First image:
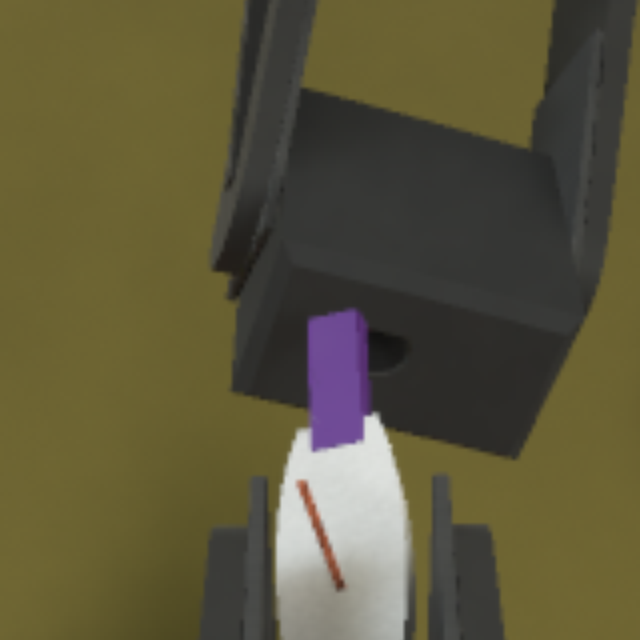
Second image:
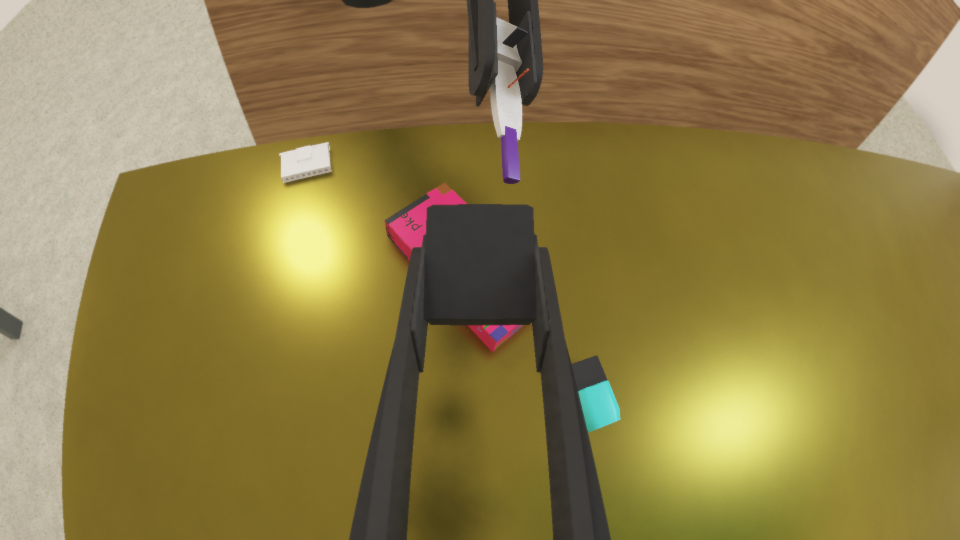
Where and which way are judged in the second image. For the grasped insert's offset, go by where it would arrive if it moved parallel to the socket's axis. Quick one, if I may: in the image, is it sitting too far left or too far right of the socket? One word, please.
right
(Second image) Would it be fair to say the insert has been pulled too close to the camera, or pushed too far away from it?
pulled
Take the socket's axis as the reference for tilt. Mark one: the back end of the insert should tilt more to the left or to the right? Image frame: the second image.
right
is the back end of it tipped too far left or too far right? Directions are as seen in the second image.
left
